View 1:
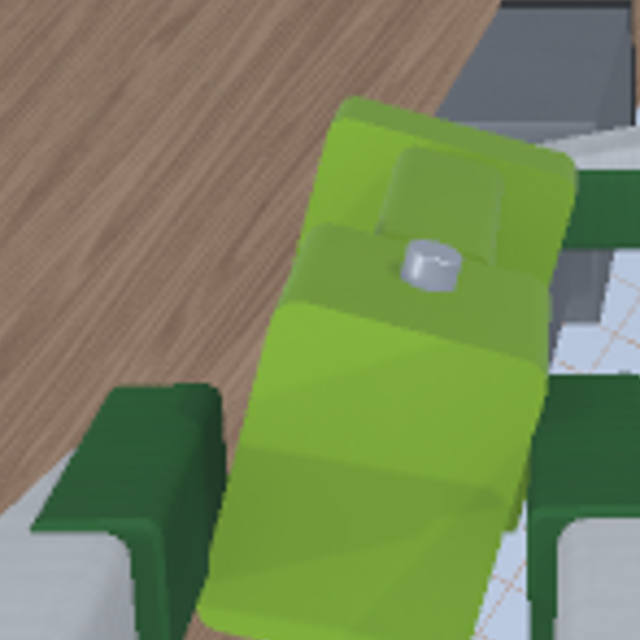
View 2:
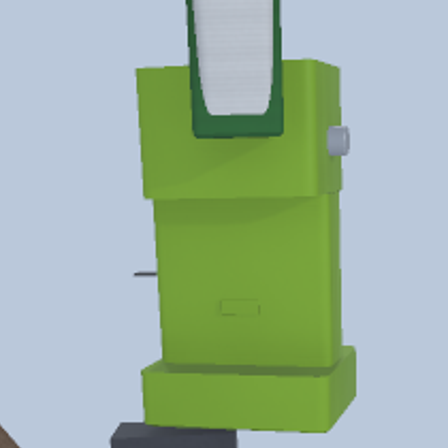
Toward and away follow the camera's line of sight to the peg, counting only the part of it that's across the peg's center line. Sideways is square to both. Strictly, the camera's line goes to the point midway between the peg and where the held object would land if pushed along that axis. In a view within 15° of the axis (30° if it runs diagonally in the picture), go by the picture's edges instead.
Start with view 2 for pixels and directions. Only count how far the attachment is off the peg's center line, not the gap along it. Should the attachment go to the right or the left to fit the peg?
It should go to the left.
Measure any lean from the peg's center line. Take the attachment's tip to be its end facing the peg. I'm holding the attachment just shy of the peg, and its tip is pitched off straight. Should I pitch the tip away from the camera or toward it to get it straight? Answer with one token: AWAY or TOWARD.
TOWARD
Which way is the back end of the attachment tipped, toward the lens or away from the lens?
Toward the lens
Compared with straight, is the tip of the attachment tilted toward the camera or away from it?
The tip is tilted 5° away from the camera.
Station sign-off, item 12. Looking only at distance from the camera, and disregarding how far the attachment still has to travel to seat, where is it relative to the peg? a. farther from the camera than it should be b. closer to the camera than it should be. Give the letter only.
a
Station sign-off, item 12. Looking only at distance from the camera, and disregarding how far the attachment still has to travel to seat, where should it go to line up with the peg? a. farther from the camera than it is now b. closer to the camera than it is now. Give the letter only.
b
